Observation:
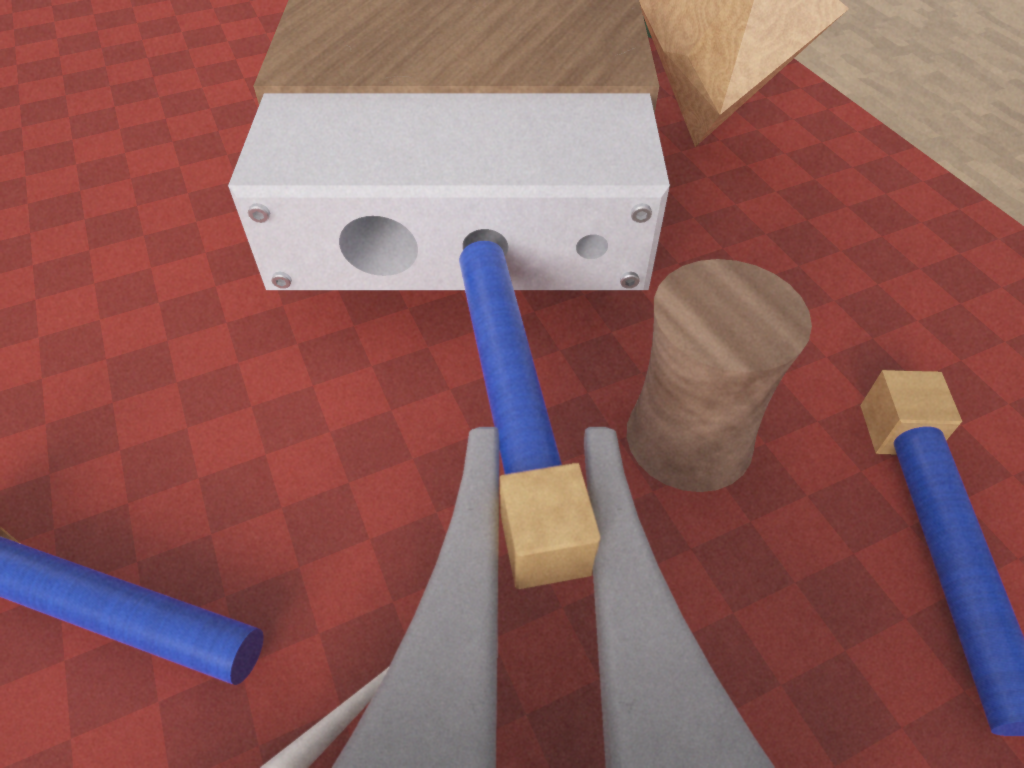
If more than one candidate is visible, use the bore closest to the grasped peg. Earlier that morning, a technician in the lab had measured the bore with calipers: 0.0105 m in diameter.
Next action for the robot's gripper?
Swing the grasped peg's back end 11 degrees left, pivoting on its leading end. Shift the grasped peg 1 mm right. Then push it straight in.
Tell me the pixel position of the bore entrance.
[485, 247]
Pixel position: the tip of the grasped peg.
[481, 258]
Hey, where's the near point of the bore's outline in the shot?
[486, 228]
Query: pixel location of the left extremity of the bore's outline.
[462, 246]
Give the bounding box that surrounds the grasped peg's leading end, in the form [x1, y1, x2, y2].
[459, 240, 503, 275]
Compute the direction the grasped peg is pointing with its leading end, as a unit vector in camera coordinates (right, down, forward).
[-0.19, -0.77, 0.61]
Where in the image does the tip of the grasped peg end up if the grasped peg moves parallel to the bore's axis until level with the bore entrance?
[481, 247]
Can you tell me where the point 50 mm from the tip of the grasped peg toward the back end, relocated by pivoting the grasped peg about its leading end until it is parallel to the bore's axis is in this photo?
[474, 445]
